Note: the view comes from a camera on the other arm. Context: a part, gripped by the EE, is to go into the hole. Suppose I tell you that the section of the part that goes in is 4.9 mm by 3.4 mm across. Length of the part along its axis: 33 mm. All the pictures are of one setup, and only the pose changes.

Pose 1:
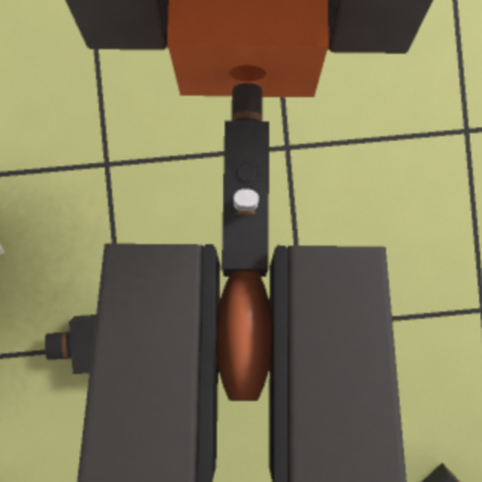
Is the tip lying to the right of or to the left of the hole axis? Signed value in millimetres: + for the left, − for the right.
0
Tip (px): (247, 89)
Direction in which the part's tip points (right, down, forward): [0.01, -0.97, 0.25]

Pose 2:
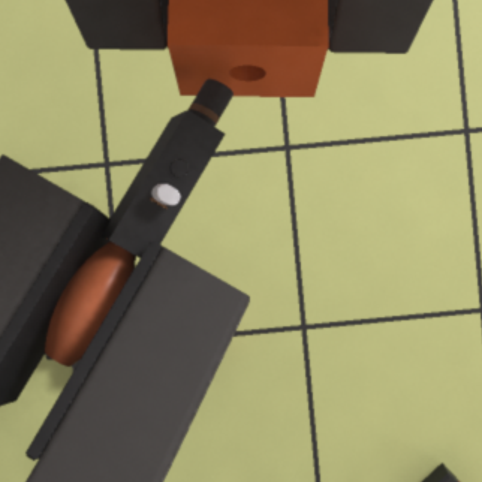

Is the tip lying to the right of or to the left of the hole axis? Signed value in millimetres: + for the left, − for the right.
3
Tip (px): (219, 87)
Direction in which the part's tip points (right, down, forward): [0.49, -0.85, 0.20]

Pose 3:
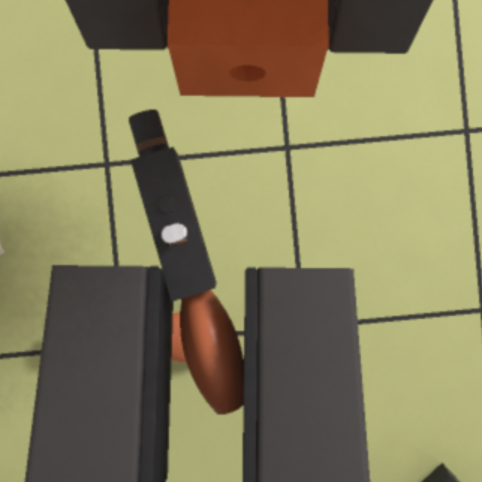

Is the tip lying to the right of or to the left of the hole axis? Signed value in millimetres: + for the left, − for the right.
11
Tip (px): (143, 114)
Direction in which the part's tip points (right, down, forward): [-0.29, -0.95, 0.10]

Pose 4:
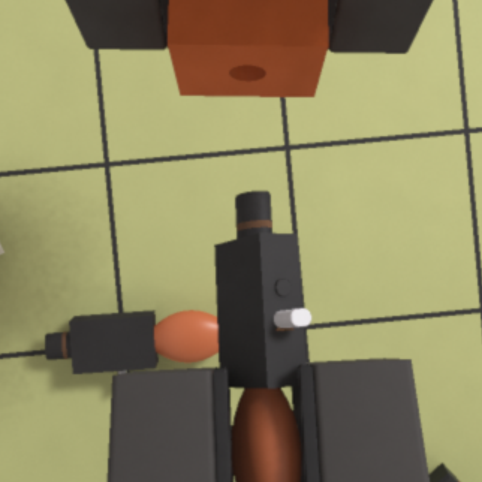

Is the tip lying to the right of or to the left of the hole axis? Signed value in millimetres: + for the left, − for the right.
-1
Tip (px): (252, 194)
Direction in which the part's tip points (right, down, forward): [-0.05, -0.97, 0.25]

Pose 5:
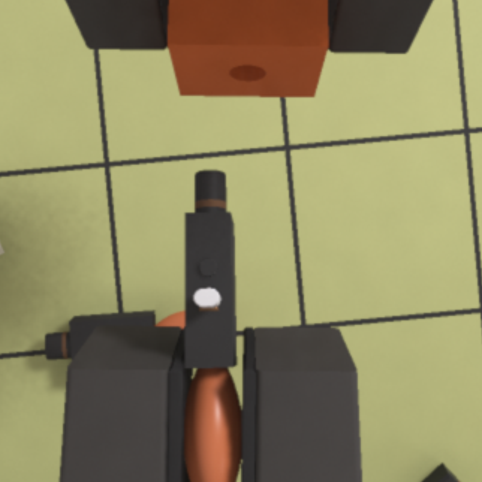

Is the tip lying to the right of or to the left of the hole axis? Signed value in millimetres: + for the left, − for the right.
4
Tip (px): (210, 174)
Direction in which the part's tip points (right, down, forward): [-0.03, -0.97, 0.24]

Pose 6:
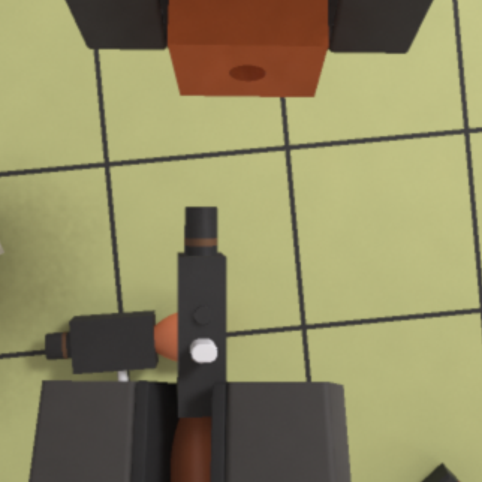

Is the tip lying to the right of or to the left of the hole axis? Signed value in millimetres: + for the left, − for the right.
5
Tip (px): (201, 206)
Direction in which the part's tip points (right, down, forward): [0.00, -1.00, 0.09]

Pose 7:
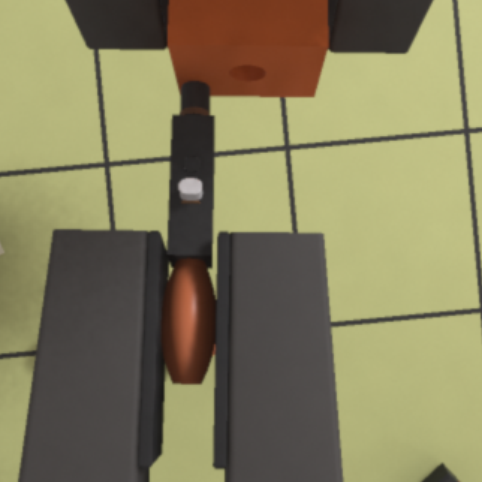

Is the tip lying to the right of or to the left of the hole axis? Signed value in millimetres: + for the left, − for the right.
6
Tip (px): (195, 87)
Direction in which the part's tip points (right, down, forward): [0.01, -0.96, 0.29]

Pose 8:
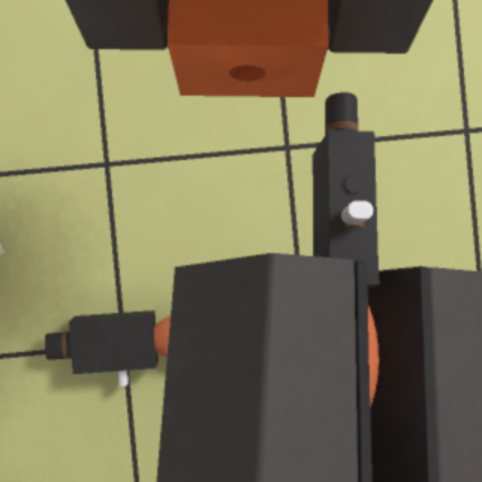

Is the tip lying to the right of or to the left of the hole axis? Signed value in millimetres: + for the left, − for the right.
-10
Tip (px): (341, 99)
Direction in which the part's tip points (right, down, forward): [0.01, -0.96, 0.28]
